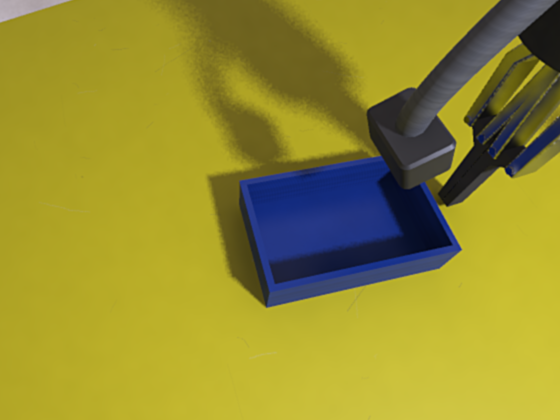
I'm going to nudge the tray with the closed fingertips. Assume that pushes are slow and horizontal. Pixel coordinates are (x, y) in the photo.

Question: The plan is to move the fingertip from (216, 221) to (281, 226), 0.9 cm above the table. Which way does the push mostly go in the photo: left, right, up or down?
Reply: right

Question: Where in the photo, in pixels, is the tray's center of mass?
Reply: (339, 228)

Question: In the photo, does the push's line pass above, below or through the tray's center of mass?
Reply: Through it

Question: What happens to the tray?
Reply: It slides along with almost no turn.
